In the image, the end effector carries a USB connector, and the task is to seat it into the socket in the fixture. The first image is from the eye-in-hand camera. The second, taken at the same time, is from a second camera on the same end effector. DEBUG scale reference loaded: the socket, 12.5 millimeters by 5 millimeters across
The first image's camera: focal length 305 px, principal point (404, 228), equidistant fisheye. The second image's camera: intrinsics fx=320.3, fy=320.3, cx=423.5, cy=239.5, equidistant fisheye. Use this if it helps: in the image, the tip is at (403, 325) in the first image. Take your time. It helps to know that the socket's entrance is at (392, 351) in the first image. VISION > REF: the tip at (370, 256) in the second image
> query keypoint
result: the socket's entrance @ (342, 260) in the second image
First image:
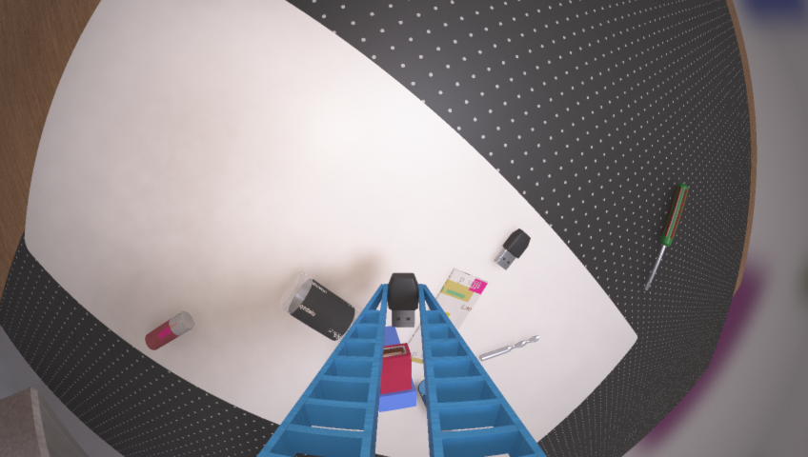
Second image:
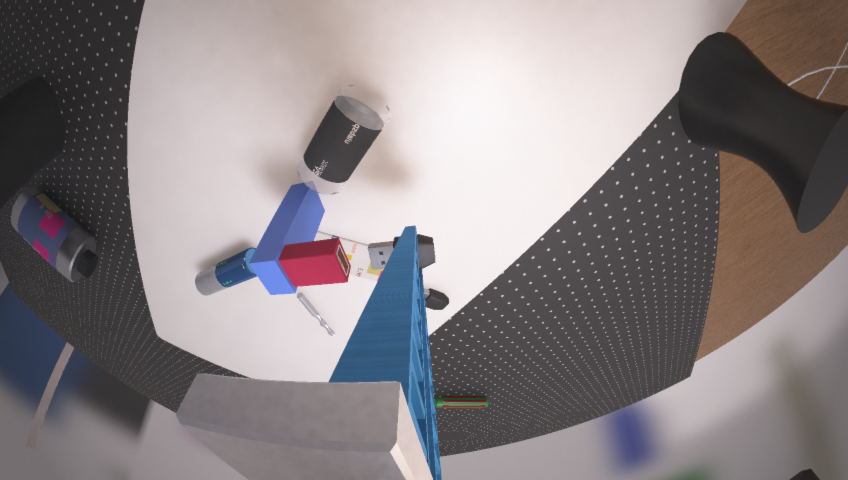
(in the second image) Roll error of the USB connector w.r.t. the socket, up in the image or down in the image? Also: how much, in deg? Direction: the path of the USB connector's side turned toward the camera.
up, 12°
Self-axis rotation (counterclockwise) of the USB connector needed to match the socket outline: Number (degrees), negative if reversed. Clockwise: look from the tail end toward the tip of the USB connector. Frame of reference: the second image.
+12
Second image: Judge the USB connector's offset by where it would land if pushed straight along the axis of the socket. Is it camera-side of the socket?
No.
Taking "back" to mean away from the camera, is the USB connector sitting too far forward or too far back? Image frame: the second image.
too far back
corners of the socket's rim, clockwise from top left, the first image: (379, 350), (402, 346), (404, 352), (381, 356)
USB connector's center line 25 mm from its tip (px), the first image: (403, 284)
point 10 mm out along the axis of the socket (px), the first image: (391, 337)
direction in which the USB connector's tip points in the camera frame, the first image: [0.00, 0.95, 0.30]
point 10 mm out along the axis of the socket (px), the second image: (364, 258)
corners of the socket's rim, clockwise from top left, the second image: (339, 246), (348, 266), (346, 274), (337, 254)
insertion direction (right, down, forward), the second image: [-0.99, 0.12, 0.10]
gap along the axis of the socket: 9.5 mm
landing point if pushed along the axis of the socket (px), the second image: (351, 258)
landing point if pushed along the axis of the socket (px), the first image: (403, 338)
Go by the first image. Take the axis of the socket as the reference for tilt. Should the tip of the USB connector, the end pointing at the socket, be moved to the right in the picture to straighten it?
Yes
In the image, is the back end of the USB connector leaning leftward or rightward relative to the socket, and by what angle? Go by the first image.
Rightward, 2°
